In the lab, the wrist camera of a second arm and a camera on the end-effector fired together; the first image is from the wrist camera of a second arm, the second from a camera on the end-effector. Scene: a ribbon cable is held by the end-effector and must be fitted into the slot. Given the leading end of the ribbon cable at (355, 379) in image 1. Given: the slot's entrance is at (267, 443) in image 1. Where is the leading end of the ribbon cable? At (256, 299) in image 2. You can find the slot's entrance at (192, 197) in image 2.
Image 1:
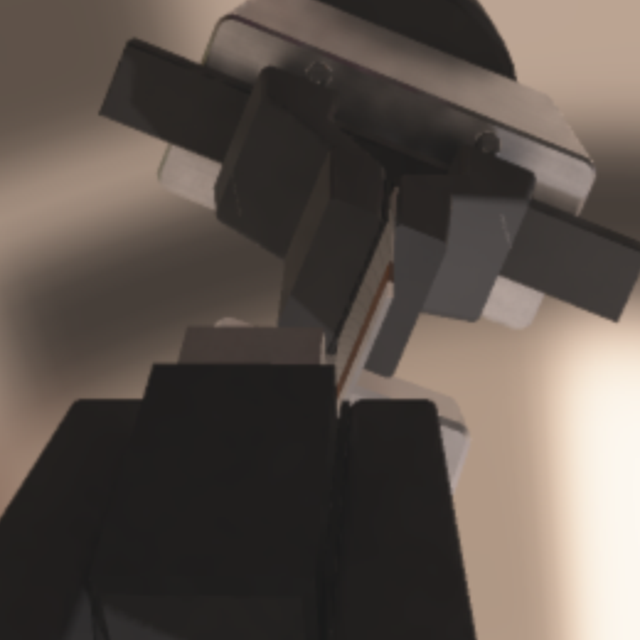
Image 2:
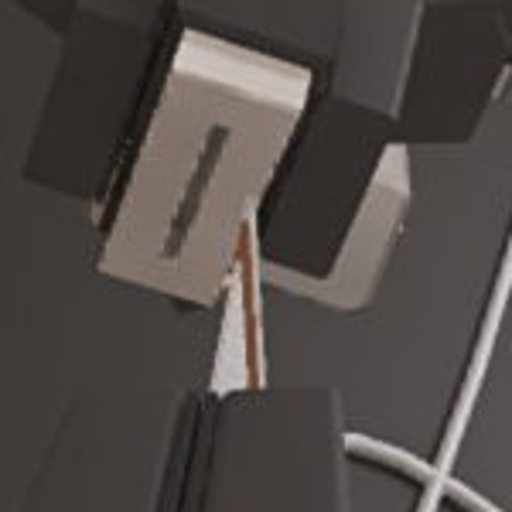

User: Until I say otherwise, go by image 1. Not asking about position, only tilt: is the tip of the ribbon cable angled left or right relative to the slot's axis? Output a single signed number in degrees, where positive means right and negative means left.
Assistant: -2
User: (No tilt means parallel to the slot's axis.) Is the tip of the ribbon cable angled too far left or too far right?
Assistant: Too far left
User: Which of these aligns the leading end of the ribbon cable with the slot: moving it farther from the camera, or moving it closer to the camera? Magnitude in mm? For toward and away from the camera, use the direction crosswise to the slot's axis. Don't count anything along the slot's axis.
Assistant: Closer, 3.4 mm
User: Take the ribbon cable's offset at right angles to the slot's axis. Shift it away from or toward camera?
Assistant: Toward
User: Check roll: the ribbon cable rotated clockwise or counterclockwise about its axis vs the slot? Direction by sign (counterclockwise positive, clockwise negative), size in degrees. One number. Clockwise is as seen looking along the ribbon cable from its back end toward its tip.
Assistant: 22
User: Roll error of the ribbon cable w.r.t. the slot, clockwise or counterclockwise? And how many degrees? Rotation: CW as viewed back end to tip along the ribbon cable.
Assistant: Counterclockwise, 22°
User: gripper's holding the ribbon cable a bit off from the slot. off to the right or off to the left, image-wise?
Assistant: to the right
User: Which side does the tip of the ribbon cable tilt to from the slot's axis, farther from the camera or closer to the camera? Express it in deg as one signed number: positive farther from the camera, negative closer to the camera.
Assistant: -22
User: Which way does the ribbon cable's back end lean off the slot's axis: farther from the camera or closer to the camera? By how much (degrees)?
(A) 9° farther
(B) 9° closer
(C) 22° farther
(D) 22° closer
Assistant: C
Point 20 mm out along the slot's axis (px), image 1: (292, 287)
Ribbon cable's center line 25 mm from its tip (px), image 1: (366, 286)
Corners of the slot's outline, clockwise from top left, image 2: (213, 125), (229, 131), (174, 263), (159, 258)
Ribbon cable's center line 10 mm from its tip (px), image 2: (244, 374)
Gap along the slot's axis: 11.3 mm
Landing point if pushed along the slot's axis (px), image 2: (281, 194)
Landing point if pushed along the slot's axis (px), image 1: (347, 475)
